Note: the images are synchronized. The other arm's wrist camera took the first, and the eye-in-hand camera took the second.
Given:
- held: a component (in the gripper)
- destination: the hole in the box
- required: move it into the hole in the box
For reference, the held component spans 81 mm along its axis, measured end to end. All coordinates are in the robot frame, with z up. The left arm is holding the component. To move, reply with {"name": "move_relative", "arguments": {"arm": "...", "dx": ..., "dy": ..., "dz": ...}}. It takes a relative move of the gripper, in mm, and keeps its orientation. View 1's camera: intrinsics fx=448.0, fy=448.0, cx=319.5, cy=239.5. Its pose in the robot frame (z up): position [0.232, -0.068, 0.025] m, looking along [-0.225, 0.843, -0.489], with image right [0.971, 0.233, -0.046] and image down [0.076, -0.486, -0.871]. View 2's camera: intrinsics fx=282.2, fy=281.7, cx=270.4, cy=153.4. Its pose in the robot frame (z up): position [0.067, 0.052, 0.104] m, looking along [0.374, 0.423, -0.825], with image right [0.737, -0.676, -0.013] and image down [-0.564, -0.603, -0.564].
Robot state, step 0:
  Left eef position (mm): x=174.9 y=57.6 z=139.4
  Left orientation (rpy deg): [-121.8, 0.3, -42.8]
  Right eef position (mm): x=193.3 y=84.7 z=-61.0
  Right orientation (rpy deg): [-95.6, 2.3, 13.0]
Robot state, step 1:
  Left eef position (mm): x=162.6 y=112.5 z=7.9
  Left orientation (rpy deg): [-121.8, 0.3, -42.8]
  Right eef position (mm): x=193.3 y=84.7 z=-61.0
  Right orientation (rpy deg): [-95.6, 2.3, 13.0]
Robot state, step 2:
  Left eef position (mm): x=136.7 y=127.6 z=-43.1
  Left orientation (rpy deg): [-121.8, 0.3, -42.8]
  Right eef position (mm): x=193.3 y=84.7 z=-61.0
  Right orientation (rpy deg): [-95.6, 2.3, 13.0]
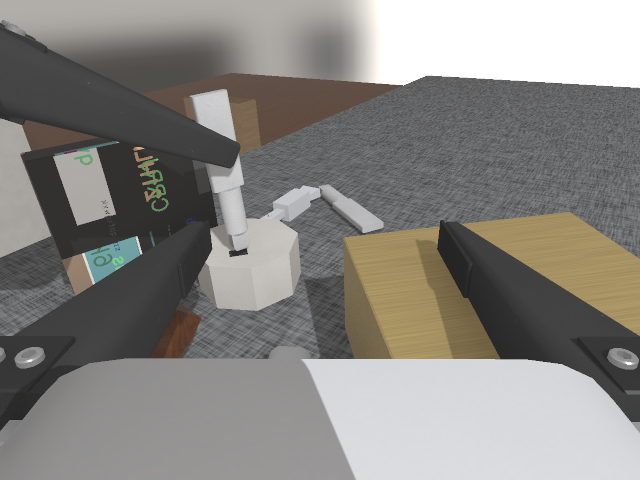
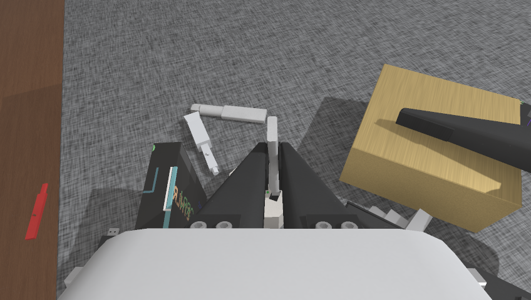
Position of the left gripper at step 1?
x=162.6 y=112.5 z=7.9
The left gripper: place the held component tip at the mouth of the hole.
{"name": "move_relative", "arguments": {"arm": "left", "dx": -1.7, "dy": -0.6, "dz": -3.1}}
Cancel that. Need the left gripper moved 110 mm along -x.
{"name": "move_relative", "arguments": {"arm": "left", "dx": -110.0, "dy": 0.0, "dz": 0.0}}
